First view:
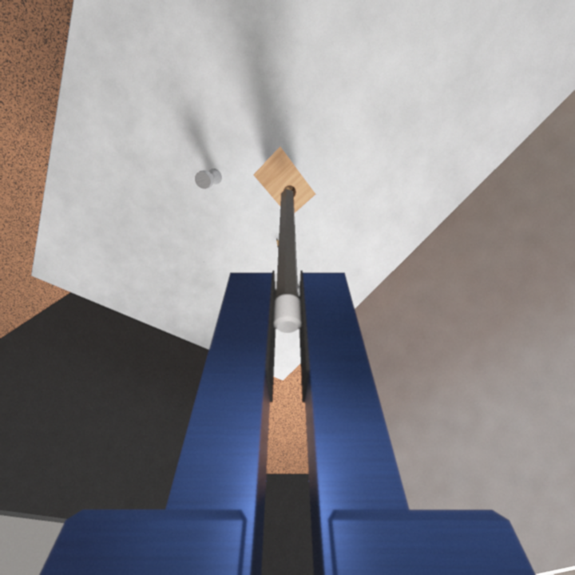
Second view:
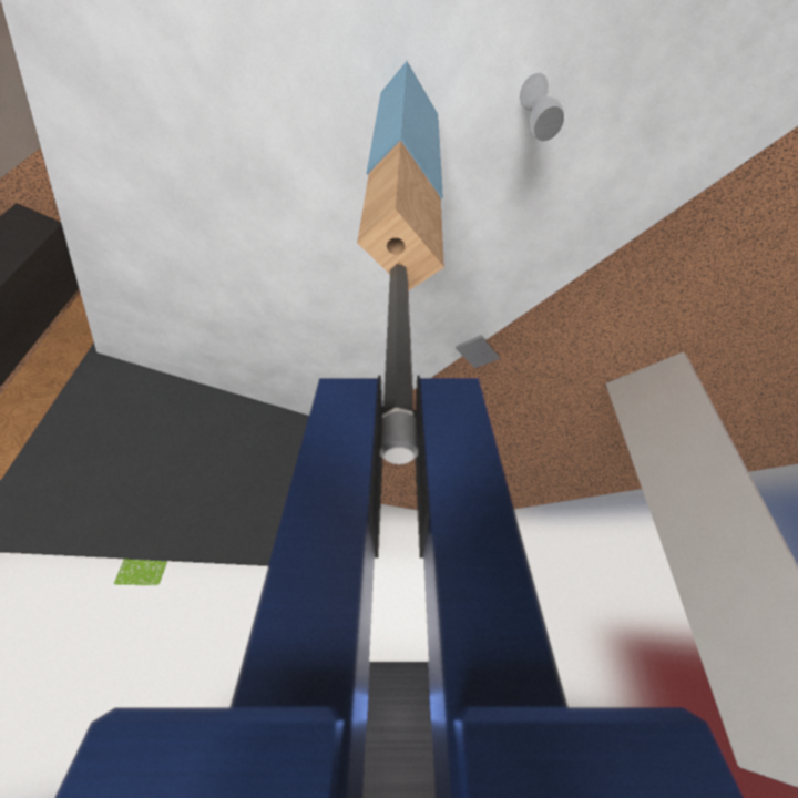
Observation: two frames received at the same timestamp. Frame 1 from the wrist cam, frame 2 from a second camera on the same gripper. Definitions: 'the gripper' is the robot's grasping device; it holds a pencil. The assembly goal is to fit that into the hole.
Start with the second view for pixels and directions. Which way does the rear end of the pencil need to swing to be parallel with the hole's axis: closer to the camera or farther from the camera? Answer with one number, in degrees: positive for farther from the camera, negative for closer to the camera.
15.0

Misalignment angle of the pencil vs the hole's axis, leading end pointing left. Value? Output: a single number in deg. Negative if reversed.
1.2

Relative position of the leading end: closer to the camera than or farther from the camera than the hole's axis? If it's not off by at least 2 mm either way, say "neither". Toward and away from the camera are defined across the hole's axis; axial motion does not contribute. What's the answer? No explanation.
farther

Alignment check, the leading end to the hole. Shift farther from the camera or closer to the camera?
closer

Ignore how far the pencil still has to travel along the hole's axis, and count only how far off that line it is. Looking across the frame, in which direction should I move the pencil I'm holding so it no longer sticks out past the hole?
To the left.
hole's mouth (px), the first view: (289, 192)
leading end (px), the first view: (287, 187)
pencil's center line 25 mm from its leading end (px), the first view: (287, 204)
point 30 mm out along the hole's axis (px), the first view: (292, 199)
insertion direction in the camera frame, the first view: [-0.04, -0.50, 0.86]
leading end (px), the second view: (398, 261)
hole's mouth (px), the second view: (395, 246)
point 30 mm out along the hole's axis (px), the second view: (392, 290)
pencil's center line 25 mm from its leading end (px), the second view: (398, 286)
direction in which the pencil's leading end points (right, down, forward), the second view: [0.00, -0.71, 0.70]
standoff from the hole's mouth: 6.3 mm
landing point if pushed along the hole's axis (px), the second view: (399, 253)
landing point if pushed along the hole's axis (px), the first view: (287, 186)
